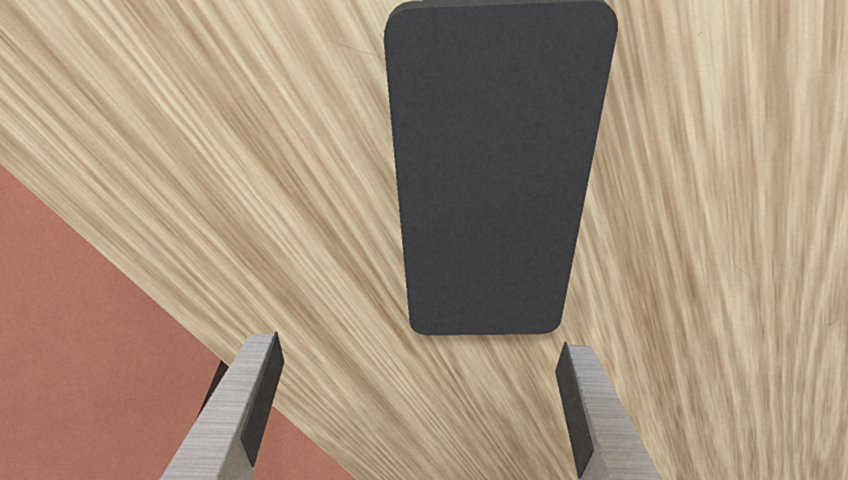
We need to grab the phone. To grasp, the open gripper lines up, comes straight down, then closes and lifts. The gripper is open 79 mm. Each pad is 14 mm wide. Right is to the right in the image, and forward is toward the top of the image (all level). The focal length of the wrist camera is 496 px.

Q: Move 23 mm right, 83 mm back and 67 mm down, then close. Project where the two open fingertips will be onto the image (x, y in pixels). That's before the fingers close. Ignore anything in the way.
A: (391, 347) and (551, 352)

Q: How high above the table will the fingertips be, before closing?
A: 6 mm

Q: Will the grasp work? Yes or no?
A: No

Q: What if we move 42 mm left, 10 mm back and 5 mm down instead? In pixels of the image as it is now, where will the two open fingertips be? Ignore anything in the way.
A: (155, 353) and (413, 362)

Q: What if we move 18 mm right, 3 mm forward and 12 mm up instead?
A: (336, 378) and (639, 389)

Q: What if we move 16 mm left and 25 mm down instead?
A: (251, 285) and (495, 293)

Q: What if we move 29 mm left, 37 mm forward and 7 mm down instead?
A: (145, 226) and (461, 237)
